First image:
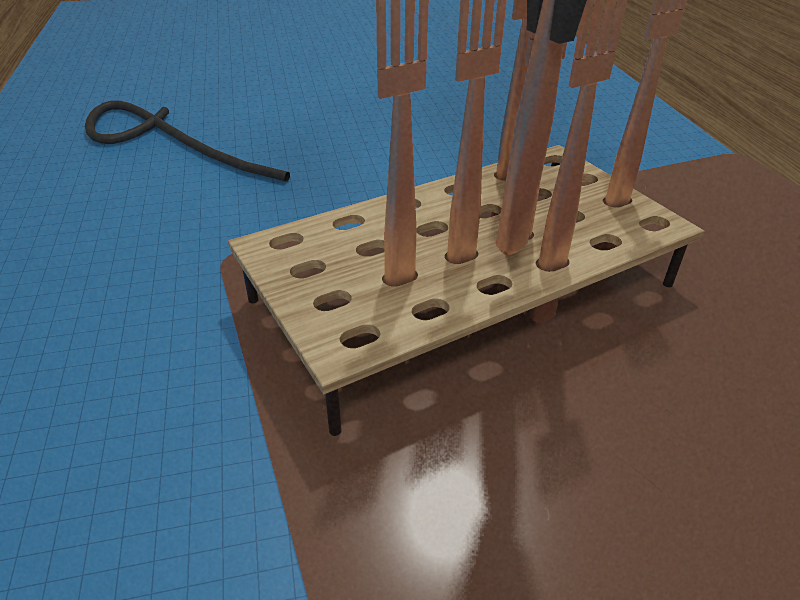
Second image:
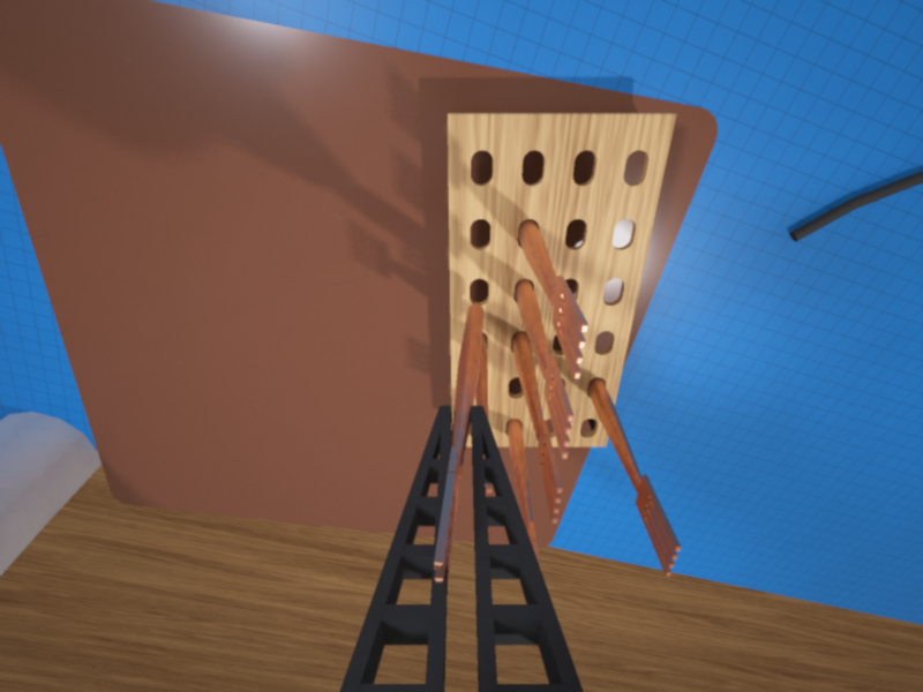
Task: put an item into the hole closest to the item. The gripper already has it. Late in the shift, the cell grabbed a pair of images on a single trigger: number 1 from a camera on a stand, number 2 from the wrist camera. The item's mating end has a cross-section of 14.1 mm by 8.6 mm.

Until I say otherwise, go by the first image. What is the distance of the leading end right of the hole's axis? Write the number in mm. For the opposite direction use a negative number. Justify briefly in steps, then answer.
Leading end at (510,249), hole at (494,284)
Gap along the axis ≈ 18.5 mm
Pushed straight in, it lands at (505,284)
Its miss has a component of 10.8 px right
Scale that way ≈ 2.35 px/mm
Offset = 10.8 / 2.35 = 4.6 mm
Answer: 4.6
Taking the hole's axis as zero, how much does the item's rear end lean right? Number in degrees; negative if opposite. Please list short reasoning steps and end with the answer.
Leading end at (510,249)
50 mm back along its center line: (530,142)
If it were straight, that would be at (527,136)
The difference has a component of 3.7 px right
At about 2.84 px/mm, that's 3.7 / 2.84 = 1.3 mm
Its rear end leans asin(1.3 / 50) = 1° that way, so its leading end points left
Answer: 1
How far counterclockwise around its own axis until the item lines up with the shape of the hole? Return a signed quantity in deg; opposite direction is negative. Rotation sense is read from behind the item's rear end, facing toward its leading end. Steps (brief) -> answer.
Across its leading end, its midline runs from (502,253) to (518,246)
Matched to the hole, that would run from (502,253) to (518,246)
So it's rolled about 0°
Answer: 0
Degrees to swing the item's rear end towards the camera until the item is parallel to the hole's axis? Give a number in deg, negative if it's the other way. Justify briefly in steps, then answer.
If it were straight, the item would be seen about 55° from end-on
It's seen about 50° from end-on
Its rear end leans 55 - 50 = 5° towards the camera, so its leading end points away from the camera
Answer: -5
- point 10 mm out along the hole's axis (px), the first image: (496,266)
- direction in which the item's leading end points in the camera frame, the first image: [-0.02, 0.71, 0.71]
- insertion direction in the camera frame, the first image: [-0.01, 0.77, 0.64]
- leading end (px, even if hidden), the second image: (475,313)
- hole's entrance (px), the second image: (479,292)
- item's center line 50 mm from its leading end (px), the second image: (469,360)
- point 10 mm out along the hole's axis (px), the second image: (479,299)
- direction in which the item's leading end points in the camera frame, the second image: [0.08, -0.47, 0.88]
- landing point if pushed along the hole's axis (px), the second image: (474,299)
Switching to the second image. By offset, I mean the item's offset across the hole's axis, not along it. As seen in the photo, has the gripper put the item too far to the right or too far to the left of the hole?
It has put it too far to the left.
